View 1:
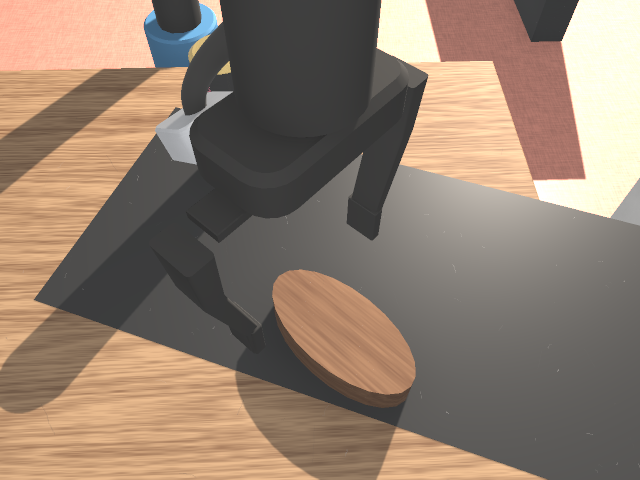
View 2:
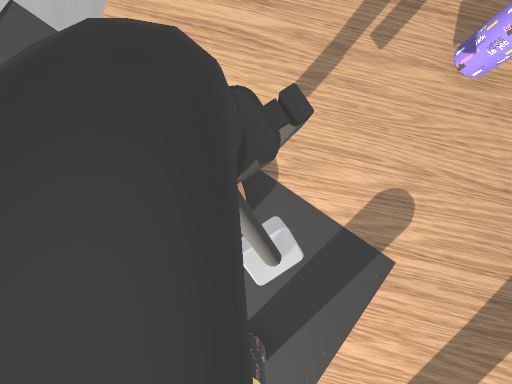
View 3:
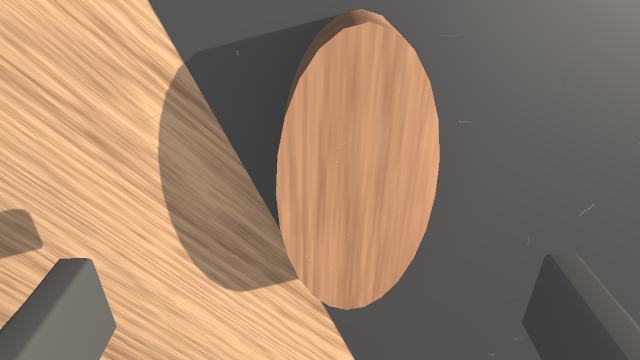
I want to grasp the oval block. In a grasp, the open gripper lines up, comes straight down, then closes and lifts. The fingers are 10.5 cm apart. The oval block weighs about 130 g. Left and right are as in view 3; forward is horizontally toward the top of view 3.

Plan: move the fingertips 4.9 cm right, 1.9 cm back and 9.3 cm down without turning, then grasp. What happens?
A finger hits the oval block on the way in.

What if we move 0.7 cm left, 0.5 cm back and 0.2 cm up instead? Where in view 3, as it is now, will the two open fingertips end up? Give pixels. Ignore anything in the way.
[79, 315] and [501, 311]

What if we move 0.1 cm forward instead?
[104, 290] and [532, 286]

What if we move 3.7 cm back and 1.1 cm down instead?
[151, 355] and [486, 351]

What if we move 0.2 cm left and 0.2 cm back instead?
[99, 300] and [520, 296]
